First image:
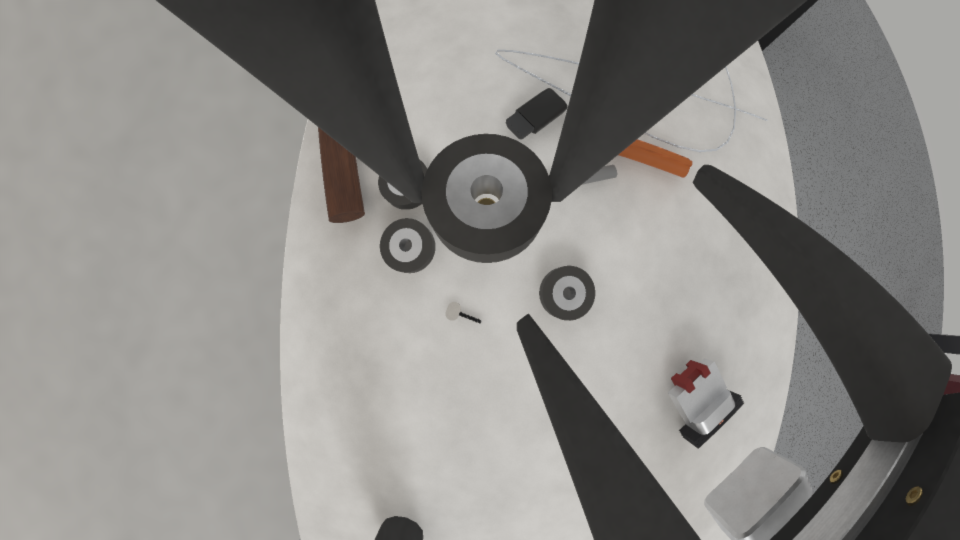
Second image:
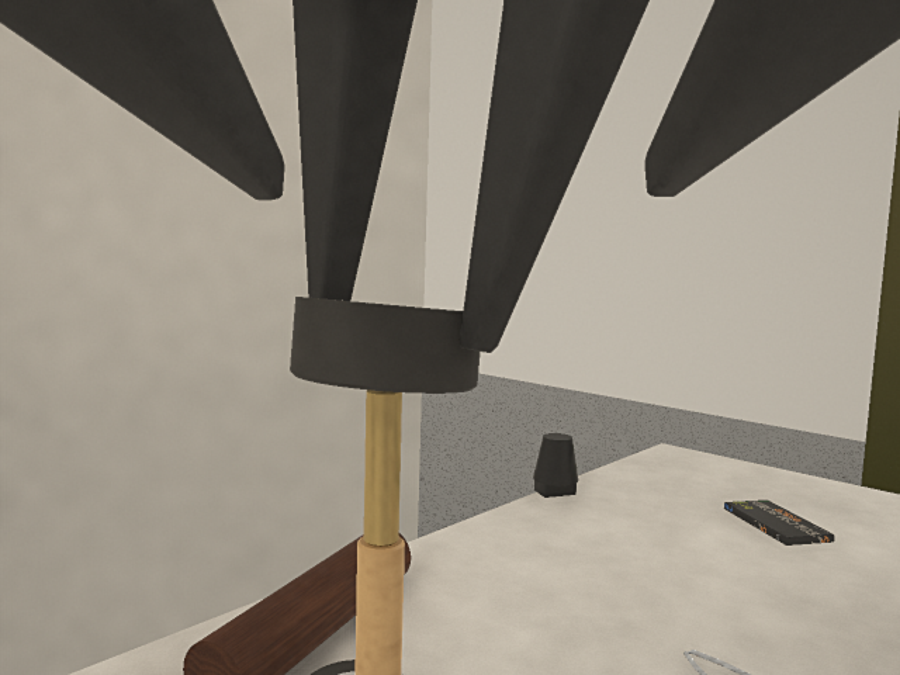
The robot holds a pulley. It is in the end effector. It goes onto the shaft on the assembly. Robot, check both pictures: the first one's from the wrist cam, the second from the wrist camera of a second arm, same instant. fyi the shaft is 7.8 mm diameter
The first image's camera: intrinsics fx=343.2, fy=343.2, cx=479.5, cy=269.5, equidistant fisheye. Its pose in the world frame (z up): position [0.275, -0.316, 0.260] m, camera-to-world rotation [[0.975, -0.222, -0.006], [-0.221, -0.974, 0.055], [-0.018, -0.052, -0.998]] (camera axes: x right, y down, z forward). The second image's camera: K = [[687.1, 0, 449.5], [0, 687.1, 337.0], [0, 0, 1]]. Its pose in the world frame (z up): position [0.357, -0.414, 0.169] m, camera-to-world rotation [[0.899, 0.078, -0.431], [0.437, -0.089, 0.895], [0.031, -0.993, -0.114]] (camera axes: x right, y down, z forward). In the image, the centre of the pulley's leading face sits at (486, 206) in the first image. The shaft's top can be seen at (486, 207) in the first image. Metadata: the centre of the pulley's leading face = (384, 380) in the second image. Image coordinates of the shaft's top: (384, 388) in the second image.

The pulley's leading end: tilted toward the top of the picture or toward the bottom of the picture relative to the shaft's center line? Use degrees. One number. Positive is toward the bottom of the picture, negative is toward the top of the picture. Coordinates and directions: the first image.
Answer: 5
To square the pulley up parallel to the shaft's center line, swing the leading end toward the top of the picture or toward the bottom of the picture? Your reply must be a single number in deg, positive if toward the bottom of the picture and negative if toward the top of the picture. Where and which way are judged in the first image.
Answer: -5
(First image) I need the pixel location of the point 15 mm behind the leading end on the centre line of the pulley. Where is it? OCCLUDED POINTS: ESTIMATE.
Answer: (486, 191)
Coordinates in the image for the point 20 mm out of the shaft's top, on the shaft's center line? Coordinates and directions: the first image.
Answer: (486, 192)
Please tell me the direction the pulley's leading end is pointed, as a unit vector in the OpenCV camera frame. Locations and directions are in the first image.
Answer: [0.02, 0.14, 0.99]
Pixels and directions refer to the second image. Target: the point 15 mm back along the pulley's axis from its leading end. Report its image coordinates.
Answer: (390, 310)
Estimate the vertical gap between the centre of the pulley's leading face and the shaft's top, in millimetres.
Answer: 1.9 mm
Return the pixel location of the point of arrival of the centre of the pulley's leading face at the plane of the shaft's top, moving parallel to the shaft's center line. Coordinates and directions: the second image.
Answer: (384, 388)
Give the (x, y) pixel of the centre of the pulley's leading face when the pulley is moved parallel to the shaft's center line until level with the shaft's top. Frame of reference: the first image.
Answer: (486, 208)
